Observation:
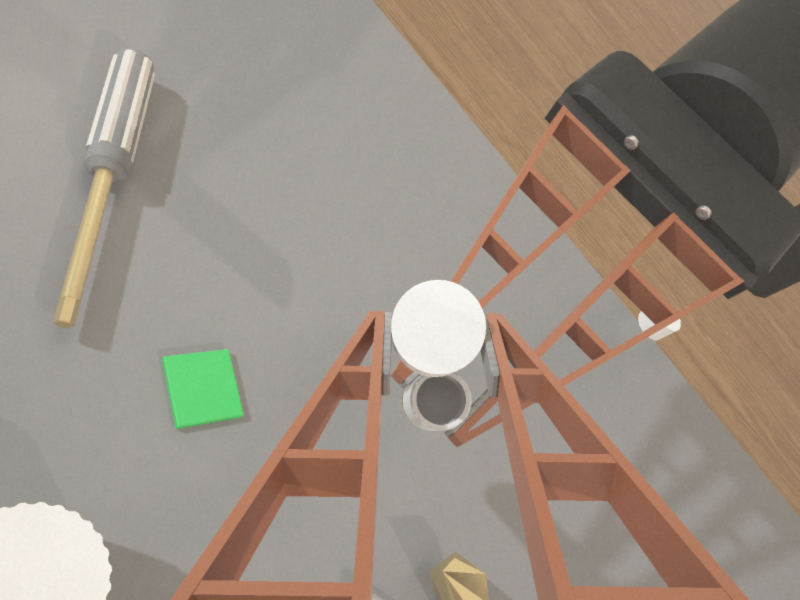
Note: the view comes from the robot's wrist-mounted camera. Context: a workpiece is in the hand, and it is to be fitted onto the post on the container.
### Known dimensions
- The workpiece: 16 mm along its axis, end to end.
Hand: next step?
Shift the workpiece 1.6 mm right and 16.3 mm down in the image. Then push it straight on.
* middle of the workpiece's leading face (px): (434, 334)
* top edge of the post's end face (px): (440, 369)
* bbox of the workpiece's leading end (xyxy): [391, 292, 477, 376]
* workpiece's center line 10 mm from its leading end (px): (436, 329)
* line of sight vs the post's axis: 4 degrees

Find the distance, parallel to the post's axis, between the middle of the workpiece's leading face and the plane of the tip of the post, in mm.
Hard to tell from nearly end-on: about 0 to 15 mm. A side view would settle it.
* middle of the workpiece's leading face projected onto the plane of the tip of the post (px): (434, 334)
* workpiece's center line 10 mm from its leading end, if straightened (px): (436, 329)
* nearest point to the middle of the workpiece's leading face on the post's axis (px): (441, 399)
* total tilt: 0 degrees
